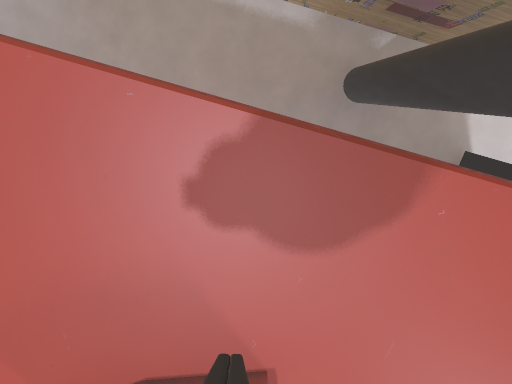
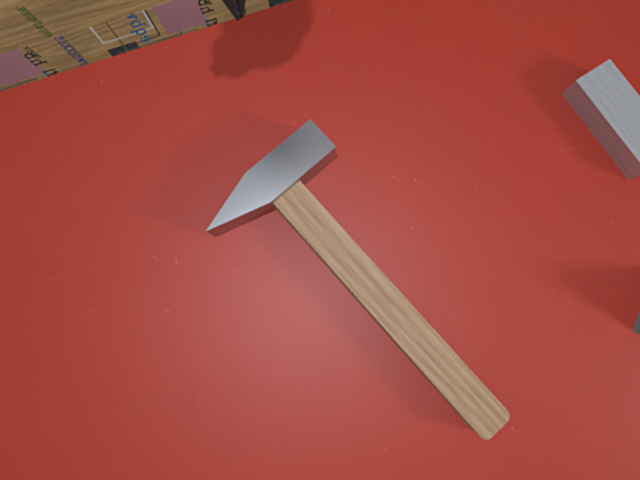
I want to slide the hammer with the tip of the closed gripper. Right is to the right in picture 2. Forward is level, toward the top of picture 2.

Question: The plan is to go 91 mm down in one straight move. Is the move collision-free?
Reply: No
